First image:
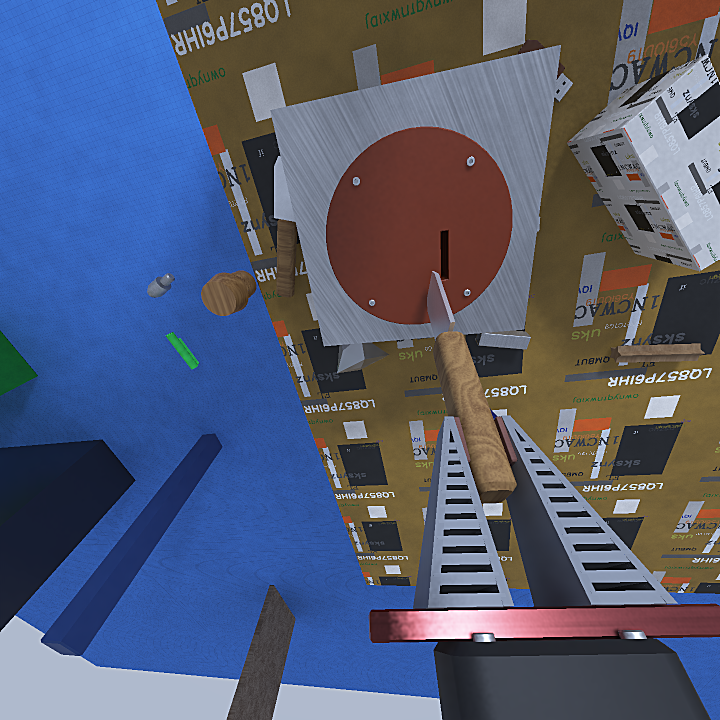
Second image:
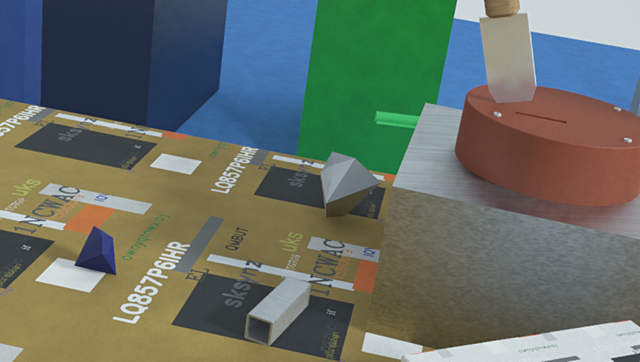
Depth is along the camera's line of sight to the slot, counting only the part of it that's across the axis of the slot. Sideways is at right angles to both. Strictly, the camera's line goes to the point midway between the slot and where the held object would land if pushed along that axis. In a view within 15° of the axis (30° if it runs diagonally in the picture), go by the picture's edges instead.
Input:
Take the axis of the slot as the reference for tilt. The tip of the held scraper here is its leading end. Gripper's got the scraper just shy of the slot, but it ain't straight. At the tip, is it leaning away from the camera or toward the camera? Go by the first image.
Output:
Toward

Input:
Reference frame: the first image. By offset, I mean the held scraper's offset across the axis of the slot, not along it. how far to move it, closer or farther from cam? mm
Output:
closer, 10.6 mm

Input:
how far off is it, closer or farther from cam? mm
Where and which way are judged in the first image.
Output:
farther, 10.6 mm

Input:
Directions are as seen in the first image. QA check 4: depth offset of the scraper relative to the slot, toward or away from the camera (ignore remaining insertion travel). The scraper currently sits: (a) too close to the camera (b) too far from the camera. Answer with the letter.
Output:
b

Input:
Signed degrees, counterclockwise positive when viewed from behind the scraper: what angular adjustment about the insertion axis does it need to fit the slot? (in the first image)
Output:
+9

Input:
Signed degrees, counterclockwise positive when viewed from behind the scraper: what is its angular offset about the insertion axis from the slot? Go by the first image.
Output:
-9

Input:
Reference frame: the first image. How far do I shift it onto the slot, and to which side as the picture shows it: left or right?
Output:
14.5 mm to the right
